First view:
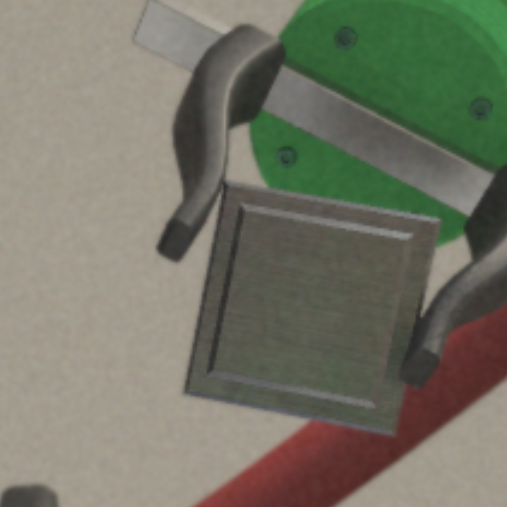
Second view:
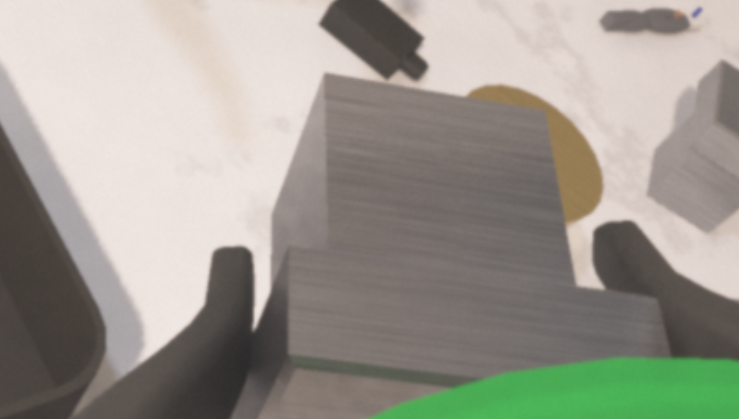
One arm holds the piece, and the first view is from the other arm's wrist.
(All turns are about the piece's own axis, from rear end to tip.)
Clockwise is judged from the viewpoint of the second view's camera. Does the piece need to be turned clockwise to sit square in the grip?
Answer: no
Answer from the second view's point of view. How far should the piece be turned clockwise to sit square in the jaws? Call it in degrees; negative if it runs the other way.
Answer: -17
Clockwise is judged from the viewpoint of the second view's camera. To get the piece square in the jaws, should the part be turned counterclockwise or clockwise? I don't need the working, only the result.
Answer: counterclockwise
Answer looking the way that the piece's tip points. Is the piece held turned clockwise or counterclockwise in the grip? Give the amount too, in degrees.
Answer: 17 deg clockwise
